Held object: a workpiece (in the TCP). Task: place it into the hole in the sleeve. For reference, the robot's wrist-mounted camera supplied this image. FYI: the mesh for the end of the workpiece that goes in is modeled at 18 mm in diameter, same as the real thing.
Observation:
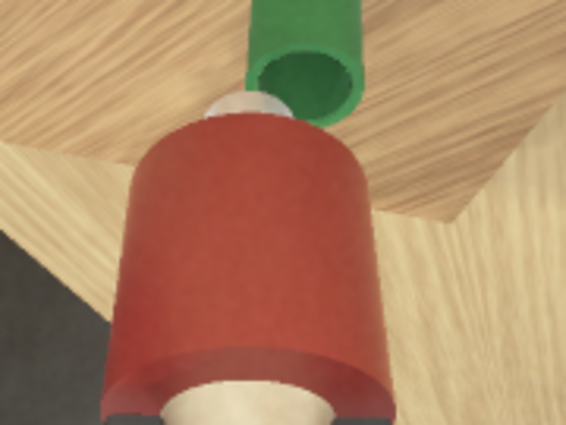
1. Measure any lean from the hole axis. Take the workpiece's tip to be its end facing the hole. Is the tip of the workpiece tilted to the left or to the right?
The tip is tilted to the left.

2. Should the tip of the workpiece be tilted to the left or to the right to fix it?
The tip should be tilted to the right.

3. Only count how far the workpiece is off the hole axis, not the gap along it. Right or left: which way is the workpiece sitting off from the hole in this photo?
left

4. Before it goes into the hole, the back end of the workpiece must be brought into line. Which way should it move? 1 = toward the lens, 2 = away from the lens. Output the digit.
2
